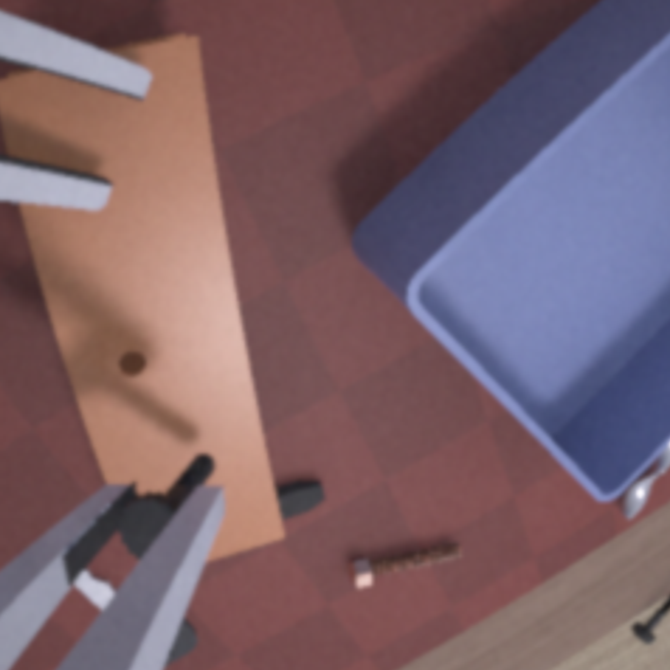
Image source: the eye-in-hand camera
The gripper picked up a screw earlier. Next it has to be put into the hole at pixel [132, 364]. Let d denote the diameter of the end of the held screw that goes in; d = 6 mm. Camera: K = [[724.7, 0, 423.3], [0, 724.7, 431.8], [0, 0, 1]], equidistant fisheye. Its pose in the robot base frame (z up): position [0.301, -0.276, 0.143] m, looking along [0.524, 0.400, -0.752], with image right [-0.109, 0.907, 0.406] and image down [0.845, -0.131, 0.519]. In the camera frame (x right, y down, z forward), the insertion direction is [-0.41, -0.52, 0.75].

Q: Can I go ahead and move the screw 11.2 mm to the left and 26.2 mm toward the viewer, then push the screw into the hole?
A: Not yet. Tilt the screw's rear end 22.8 degrees to the right and 18.1 degrees away from the viewer, pivoting on its leading end. Then make that move, and guide it straight in.
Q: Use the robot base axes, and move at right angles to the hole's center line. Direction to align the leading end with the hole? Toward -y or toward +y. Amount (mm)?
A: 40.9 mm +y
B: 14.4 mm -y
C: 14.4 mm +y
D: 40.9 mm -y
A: B
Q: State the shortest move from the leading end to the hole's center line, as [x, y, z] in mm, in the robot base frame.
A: [-24.6, -14.4, 0.0]
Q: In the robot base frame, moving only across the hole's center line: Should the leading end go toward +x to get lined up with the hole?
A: no
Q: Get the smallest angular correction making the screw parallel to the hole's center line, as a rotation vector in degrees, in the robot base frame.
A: [-25, 14, 0]
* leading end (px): [204, 464]
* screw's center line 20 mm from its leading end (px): [178, 497]
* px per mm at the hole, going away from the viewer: 3.9
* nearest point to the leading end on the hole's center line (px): [135, 380]
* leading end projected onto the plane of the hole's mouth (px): [199, 446]
